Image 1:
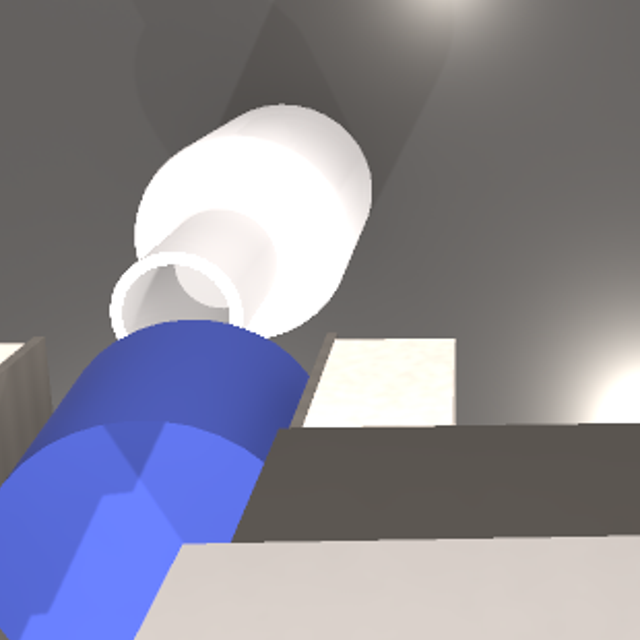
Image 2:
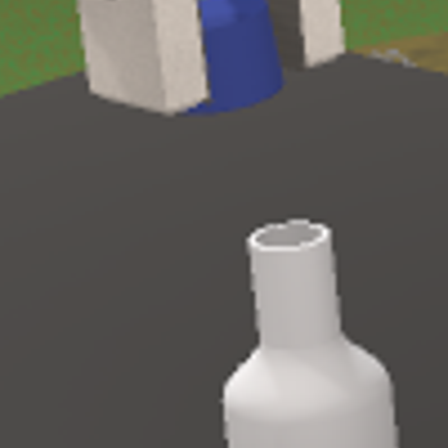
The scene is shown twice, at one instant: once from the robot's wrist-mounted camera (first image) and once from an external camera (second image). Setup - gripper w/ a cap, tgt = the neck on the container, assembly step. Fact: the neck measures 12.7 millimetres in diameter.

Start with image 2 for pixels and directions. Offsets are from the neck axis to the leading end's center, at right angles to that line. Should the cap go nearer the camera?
No

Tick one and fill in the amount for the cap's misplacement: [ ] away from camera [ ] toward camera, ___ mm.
Toward camera, 7.0 mm

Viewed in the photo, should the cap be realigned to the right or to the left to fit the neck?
Right

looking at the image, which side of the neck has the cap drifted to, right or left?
left

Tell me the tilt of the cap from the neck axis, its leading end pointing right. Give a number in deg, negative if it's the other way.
+5

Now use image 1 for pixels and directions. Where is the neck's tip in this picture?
(176, 315)

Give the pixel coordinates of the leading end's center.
(198, 436)

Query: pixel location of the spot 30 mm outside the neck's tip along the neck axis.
(27, 485)

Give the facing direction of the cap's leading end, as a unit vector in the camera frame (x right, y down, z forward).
[-0.11, -0.25, 0.96]

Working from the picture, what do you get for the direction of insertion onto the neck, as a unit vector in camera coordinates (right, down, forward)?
[-0.03, -0.20, 0.98]

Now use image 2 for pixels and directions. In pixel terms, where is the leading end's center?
(226, 94)

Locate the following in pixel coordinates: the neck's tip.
(289, 235)

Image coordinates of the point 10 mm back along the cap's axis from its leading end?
(212, 31)

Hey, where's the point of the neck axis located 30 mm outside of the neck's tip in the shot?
(268, 51)

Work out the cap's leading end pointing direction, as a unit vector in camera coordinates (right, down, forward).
[0.13, 0.91, 0.39]

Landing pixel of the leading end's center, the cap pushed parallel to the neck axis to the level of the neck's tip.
(245, 255)

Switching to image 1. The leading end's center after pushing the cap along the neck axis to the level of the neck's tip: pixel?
(277, 303)

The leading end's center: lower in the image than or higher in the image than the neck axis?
Higher

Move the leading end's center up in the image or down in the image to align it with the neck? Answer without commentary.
Down

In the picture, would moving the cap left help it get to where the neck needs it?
Yes

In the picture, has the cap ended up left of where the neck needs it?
No
